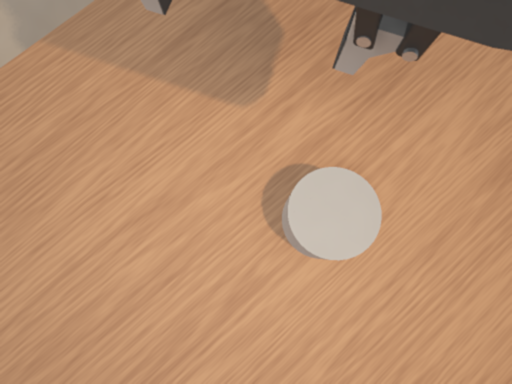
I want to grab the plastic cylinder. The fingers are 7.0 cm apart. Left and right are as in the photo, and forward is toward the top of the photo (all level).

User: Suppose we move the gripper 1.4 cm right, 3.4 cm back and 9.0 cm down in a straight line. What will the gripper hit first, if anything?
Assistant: The plastic cylinder
